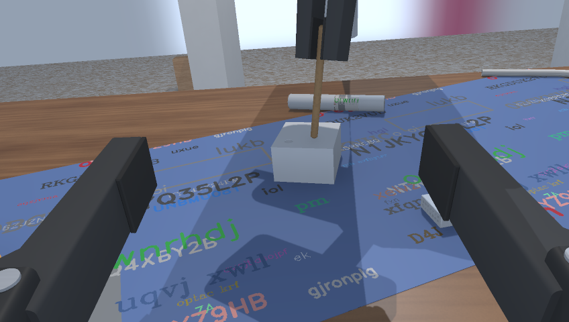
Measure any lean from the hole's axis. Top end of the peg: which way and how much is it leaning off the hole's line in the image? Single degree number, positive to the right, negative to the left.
6°

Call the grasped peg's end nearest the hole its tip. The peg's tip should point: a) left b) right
b

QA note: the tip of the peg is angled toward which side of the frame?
Left

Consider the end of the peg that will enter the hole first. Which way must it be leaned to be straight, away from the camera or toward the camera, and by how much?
Toward the camera, 4°

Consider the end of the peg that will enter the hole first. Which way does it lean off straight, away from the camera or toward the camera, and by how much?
Away from the camera, 4°

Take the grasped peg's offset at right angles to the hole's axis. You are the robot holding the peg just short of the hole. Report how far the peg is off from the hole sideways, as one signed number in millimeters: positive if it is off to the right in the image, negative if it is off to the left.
+15.5 mm

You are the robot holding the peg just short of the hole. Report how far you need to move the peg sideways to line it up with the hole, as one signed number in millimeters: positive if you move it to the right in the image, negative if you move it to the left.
-15.5 mm

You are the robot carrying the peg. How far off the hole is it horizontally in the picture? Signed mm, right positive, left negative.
+15.5 mm
